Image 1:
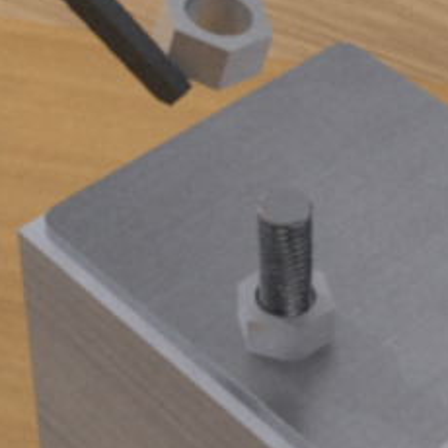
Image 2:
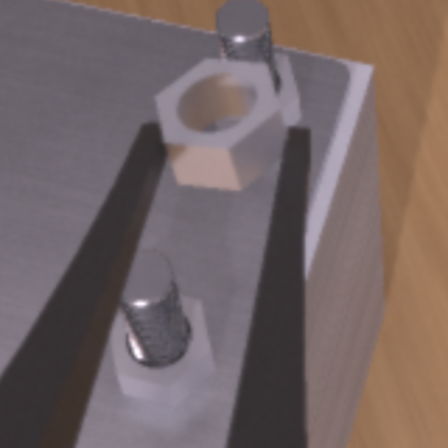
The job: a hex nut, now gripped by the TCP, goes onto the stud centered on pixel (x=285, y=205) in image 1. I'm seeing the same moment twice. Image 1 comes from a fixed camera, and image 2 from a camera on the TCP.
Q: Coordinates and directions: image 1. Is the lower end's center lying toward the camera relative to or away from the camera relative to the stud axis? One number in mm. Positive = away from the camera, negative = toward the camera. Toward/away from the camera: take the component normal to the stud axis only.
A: -10.5
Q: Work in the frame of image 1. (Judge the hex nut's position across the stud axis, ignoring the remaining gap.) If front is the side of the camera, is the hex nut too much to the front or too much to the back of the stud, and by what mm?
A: Too much to the front, 10.5 mm.
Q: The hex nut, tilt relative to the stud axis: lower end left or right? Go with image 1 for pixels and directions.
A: Left
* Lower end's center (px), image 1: [206, 53]
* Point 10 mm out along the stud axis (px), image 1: [284, 152]
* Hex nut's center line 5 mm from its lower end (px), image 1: [215, 24]
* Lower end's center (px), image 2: [229, 145]
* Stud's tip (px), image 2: [142, 276]
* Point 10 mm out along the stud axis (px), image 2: [132, 238]
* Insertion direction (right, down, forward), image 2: [0.02, 0.65, 0.76]
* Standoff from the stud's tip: 36.1 mm
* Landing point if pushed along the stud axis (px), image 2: [254, 293]
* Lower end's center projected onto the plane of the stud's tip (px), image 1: [212, 258]
